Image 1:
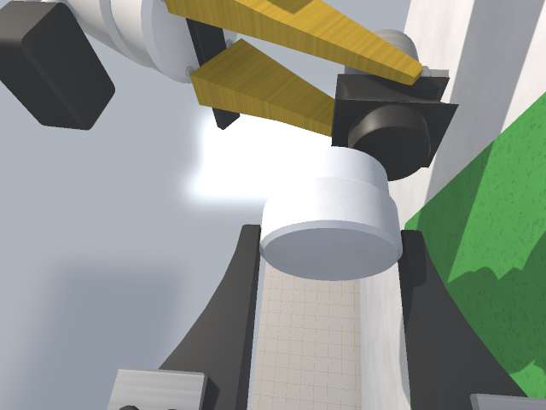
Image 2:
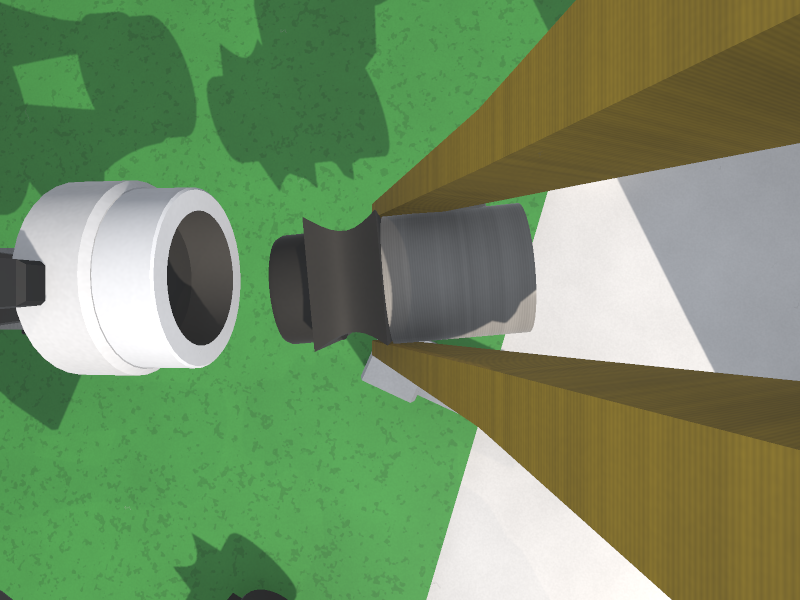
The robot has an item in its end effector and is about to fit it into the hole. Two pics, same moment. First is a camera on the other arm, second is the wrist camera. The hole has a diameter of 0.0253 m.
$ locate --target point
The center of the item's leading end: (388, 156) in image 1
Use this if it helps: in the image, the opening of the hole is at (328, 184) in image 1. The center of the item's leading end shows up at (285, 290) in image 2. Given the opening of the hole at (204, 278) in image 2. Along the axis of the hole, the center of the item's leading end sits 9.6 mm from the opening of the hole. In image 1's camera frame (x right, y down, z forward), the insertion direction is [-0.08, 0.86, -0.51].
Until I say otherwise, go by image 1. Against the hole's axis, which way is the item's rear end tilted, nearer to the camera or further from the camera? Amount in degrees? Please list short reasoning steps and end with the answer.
Leading end at (388, 156)
30 mm back along its center line: (382, 98)
If it were straight, that would be at (379, 91)
The difference has a component of 7.0 px further from the camera
At about 2.29 px/mm, that's 7.0 / 2.29 = 3.1 mm
Its rear end leans asin(3.1 / 30) = 6° that way, so its leading end points nearer to the camera
Answer: further, 6°
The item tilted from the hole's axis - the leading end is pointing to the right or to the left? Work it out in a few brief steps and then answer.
Leading end at (388, 156)
30 mm back along its center line: (382, 98)
If it were straight, that would be at (379, 91)
The difference has a component of 3.2 px to the right
At about 2.97 px/mm, that's 3.2 / 2.97 = 1.1 mm
Its rear end leans asin(1.1 / 30) = 2° that way, so its leading end points to the left
Answer: left
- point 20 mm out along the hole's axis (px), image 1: (327, 135)
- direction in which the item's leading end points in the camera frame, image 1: [-0.14, 0.80, -0.58]
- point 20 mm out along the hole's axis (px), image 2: (307, 277)
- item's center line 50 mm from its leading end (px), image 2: (512, 268)
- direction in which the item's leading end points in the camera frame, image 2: [-0.99, 0.09, 0.06]
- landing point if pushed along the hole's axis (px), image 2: (243, 290)
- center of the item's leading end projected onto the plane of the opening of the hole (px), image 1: (391, 181)
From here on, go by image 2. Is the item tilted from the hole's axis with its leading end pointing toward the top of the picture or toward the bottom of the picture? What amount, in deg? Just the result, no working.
down, 5°
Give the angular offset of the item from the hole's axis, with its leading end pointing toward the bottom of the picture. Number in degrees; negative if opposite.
5
